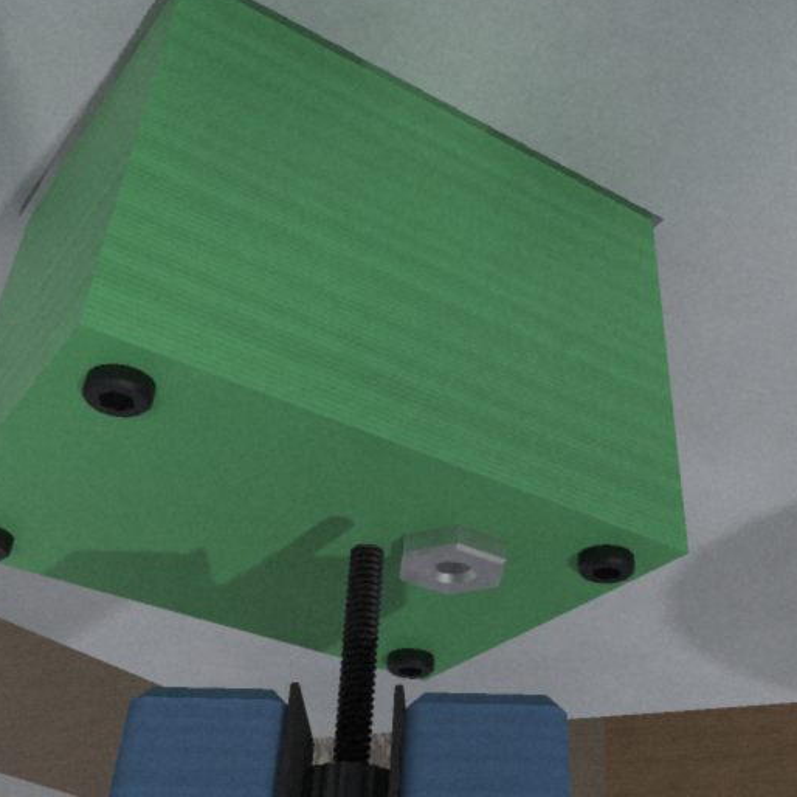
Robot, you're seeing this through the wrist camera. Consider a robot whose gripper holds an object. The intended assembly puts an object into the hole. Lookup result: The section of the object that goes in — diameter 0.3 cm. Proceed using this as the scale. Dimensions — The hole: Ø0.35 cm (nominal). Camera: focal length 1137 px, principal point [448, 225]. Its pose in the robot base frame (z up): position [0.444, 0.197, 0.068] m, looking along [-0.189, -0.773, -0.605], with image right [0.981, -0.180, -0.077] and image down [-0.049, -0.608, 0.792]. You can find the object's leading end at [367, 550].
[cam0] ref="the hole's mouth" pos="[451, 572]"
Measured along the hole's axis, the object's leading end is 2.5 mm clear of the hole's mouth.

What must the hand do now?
Shift the object 7.7 mm right and 9.2 mm away from the camera. Then slide it straight in.
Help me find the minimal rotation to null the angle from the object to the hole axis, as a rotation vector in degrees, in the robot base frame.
[0, -1, 0]
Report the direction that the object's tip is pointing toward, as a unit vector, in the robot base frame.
[-0.06, -0.05, -1.00]
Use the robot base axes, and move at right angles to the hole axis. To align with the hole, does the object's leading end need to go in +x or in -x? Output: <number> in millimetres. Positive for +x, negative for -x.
5.4
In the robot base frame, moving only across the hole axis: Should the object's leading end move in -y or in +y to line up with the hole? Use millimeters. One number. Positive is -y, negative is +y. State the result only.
10.7
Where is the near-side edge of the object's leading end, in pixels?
[367, 543]
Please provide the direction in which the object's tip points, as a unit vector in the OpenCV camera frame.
[0.02, -0.76, 0.65]
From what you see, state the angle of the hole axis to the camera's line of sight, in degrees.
66 degrees
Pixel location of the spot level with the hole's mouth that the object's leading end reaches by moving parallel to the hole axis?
[369, 523]
